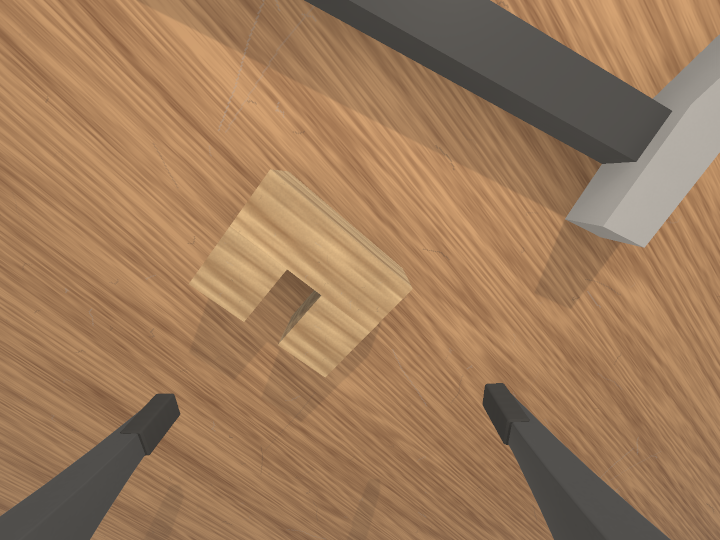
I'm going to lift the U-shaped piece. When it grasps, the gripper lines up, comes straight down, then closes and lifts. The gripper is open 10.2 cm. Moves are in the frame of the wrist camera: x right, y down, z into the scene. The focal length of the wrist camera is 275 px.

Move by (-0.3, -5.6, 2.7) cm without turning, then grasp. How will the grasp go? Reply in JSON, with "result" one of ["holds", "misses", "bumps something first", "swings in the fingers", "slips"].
{"result": "slips"}

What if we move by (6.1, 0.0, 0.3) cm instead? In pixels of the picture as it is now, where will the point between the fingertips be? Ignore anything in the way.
(508, 394)

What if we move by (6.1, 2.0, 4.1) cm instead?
(465, 399)
